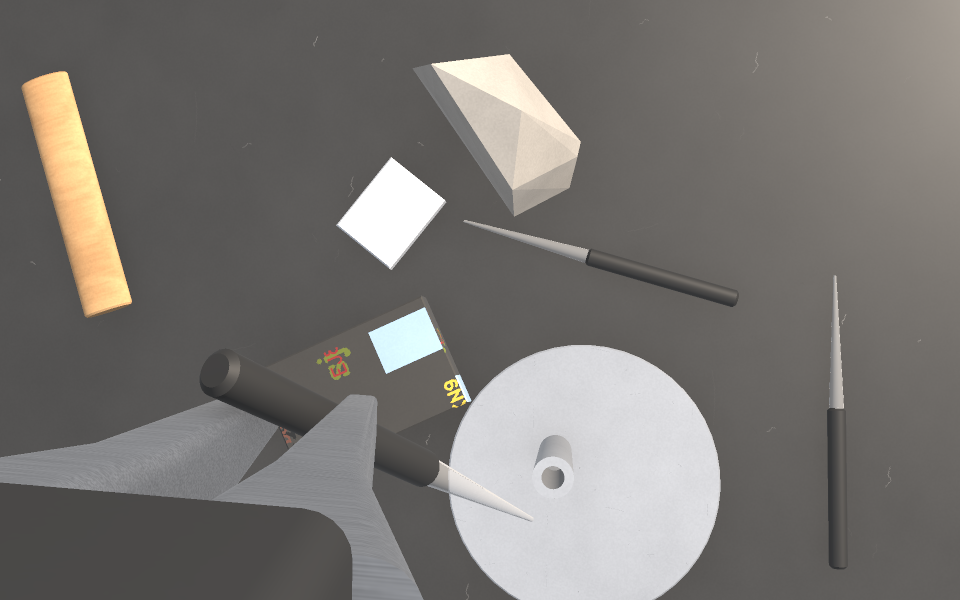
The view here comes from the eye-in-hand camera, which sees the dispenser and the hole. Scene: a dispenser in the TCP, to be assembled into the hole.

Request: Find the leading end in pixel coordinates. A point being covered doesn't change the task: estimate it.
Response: [531, 519]

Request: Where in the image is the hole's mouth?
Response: [553, 477]

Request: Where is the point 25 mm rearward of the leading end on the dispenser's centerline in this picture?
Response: [483, 496]

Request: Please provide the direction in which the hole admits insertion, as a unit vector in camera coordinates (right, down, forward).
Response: [0.08, 0.06, 0.99]

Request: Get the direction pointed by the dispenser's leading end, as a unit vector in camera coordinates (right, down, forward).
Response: [0.43, 0.36, 0.83]

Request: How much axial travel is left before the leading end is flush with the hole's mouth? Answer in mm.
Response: Hard to tell when looking along the axis: probably 45 to 75 mm. A side view would help.

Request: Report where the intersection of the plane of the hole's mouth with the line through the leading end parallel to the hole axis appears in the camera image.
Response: [539, 481]

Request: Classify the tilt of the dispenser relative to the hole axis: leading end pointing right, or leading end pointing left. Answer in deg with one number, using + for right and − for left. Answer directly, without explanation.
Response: 21

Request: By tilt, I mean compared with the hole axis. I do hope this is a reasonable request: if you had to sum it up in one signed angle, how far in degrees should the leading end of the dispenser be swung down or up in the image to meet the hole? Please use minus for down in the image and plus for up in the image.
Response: +18°

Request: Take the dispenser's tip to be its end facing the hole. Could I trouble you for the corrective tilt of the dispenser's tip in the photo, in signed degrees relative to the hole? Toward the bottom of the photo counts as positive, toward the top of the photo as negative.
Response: -18°

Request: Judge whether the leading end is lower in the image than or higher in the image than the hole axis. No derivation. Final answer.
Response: Lower
